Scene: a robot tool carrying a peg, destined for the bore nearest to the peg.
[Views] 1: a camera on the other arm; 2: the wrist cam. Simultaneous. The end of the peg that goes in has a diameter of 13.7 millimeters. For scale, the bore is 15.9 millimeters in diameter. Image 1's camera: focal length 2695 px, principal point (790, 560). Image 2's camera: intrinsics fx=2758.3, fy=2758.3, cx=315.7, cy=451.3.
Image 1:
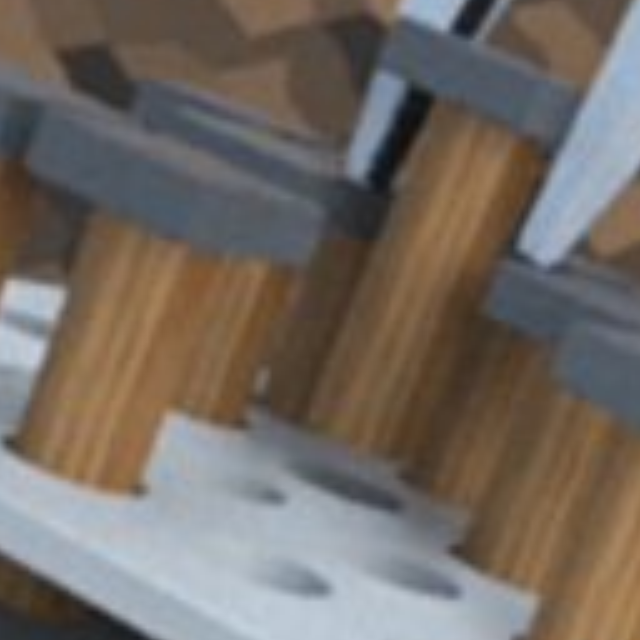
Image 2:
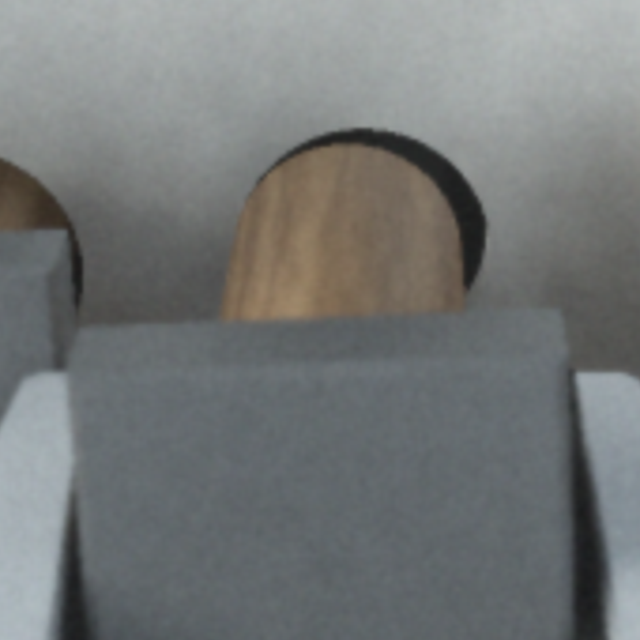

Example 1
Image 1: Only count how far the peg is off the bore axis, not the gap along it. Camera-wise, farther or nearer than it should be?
Nearer
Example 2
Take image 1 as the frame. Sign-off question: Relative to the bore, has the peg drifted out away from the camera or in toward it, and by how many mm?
In toward the camera, 2.0 mm
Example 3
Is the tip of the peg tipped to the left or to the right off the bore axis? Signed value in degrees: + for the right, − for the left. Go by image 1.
-1
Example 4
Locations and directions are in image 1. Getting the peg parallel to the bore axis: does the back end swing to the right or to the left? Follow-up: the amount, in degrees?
1° left
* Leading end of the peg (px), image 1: (360, 441)
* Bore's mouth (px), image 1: (345, 486)
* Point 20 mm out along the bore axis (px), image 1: (404, 334)
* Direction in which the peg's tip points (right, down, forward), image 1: [-0.39, 0.91, 0.15]
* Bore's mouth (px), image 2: (362, 253)
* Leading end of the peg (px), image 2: (346, 255)
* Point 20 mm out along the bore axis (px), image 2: (363, 359)
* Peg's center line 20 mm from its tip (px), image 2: (340, 369)
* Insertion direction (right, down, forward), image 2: [0.01, -0.36, 0.93]
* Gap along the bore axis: 6.3 mm
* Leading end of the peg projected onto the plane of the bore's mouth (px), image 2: (347, 225)
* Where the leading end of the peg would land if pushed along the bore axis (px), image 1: (342, 488)
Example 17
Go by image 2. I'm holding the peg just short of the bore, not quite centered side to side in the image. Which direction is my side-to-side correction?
Rightward.
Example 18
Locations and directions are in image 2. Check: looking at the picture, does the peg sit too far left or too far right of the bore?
Too far left
